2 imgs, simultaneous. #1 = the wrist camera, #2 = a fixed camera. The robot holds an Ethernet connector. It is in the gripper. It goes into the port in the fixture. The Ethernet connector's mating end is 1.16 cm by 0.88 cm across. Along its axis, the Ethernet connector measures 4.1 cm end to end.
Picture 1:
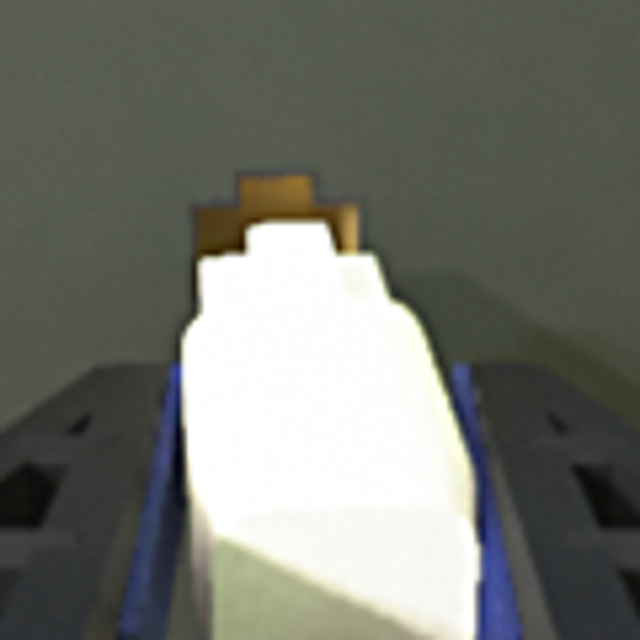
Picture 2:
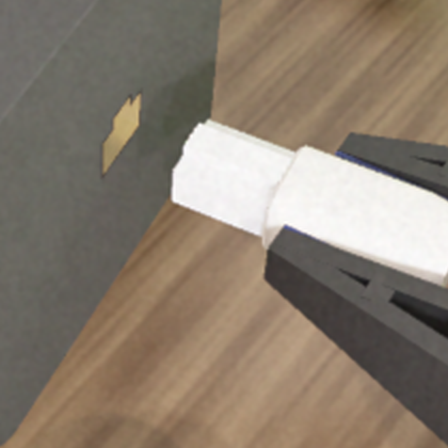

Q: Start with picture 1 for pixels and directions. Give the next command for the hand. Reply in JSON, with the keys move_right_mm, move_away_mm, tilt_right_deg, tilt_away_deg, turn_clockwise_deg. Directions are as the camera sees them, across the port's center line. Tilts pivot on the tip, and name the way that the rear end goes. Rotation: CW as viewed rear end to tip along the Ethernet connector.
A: {"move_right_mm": 0.0, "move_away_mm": 0.0, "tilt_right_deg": 0, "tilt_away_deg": 0, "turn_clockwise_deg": 0}
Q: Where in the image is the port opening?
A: x=277, y=250
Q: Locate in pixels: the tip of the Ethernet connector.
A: x=287, y=302
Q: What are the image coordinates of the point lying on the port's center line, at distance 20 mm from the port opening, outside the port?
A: x=297, y=349
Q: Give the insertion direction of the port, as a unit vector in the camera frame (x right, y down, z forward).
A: [-0.08, -0.44, 0.89]
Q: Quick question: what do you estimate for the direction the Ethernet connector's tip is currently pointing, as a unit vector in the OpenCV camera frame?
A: [-0.08, -0.45, 0.89]
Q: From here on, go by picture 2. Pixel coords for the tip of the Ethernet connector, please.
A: x=188, y=159
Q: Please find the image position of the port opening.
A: x=121, y=133
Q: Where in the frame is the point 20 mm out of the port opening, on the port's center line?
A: x=242, y=180
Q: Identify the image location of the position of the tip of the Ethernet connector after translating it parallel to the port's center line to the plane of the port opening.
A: x=121, y=133
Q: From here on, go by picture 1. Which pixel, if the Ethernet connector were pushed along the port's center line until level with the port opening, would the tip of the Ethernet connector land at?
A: x=277, y=250
